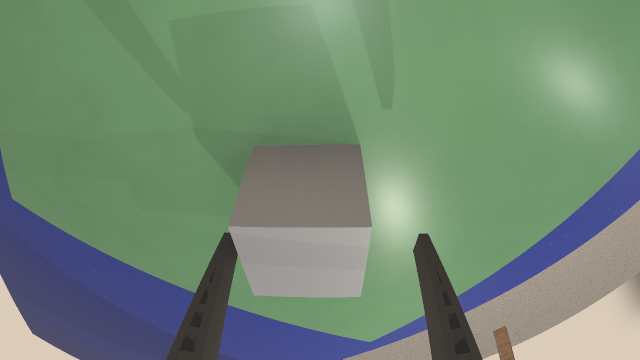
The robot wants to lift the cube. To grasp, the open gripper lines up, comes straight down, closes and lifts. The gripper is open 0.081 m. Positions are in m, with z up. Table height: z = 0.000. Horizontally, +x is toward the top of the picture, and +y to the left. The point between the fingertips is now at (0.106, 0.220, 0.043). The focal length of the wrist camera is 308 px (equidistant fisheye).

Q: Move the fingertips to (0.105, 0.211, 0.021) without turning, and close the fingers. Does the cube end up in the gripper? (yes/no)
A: no

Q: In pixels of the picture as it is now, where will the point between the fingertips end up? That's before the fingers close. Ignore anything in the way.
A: (344, 208)
